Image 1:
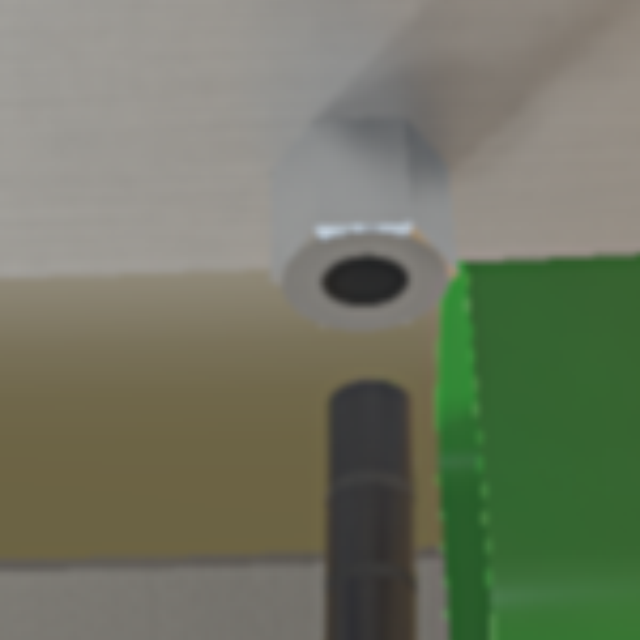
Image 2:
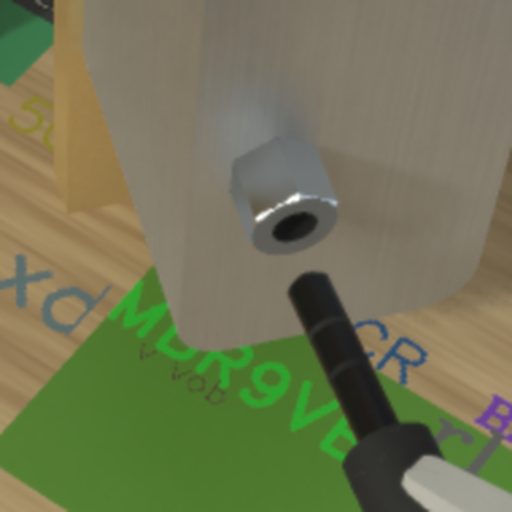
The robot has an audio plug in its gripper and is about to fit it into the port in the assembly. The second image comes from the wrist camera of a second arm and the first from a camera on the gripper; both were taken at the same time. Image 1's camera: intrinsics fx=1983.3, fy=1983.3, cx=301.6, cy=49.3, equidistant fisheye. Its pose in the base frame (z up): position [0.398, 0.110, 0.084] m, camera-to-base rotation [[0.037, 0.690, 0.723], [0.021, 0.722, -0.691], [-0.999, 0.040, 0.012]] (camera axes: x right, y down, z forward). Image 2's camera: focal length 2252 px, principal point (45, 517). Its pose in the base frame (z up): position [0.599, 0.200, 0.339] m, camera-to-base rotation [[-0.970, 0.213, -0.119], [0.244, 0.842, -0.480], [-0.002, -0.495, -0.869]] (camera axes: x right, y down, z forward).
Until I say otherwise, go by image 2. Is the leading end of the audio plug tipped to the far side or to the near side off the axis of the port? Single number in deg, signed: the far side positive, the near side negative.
1.1
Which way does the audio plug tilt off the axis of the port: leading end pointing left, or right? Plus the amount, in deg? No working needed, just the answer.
left, 3.9°
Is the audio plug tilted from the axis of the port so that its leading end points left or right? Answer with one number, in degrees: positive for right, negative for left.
-3.9
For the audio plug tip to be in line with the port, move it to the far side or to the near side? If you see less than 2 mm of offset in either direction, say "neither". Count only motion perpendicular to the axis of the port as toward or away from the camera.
neither
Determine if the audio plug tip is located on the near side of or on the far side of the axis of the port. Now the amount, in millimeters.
near side, 0.4 mm
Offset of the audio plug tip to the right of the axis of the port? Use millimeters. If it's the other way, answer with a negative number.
-1.2
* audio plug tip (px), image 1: (370, 395)
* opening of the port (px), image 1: (365, 281)
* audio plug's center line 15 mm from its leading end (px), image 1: (370, 568)
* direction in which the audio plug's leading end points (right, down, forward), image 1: [0.02, -0.68, 0.73]
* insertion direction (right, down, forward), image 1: [-0.02, -0.72, 0.69]
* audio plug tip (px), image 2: (306, 281)
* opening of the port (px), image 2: (294, 227)
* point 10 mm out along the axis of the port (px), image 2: (316, 282)
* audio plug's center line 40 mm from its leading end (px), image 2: (415, 511)
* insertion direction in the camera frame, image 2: [-0.24, -0.84, 0.48]
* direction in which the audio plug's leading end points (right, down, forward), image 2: [-0.30, -0.81, 0.51]
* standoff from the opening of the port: 9.5 mm
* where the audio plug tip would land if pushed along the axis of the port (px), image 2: (286, 228)
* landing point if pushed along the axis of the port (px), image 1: (365, 291)
